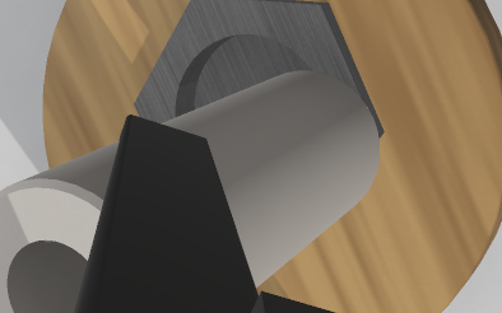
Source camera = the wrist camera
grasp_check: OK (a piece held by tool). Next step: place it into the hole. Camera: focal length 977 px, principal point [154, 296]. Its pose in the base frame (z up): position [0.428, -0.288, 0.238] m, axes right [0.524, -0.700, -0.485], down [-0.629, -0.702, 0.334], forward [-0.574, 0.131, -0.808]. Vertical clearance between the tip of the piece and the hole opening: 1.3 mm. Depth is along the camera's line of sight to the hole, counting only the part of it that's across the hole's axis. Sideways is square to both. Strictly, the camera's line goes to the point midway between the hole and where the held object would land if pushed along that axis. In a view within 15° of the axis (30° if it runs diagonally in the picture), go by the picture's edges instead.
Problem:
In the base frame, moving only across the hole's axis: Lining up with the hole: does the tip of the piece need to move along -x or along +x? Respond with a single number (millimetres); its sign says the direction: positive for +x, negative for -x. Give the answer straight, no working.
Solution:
-5.3
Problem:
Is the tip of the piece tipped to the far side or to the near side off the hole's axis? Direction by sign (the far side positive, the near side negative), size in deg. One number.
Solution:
0
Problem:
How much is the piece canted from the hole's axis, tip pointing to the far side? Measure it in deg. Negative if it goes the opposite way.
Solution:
0
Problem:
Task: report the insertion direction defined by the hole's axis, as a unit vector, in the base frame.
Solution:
[0.00, 0.00, -1.00]
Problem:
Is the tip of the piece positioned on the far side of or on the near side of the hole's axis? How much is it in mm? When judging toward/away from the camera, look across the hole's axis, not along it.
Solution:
10.6 mm to the near side
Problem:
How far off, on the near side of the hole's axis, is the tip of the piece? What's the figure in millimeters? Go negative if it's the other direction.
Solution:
10.6
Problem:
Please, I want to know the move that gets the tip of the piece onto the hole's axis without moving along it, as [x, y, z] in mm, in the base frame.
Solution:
[-5.3, 15.4, 0.0]
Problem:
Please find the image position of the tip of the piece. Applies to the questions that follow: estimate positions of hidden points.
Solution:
[305, 147]
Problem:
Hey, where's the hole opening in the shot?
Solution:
[248, 119]
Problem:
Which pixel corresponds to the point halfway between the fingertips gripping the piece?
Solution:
[124, 240]
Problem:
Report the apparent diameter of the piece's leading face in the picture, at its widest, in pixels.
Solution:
152
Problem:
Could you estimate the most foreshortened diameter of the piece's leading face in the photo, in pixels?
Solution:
141
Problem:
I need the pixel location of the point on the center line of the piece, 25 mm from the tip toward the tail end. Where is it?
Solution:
[264, 172]
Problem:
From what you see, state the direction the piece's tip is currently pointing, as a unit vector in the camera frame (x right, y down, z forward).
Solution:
[0.48, -0.34, 0.81]
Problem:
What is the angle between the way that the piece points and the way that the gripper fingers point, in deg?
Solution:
30
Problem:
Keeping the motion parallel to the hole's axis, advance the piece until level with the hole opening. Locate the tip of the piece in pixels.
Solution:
[307, 146]
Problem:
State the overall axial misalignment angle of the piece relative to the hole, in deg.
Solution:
0
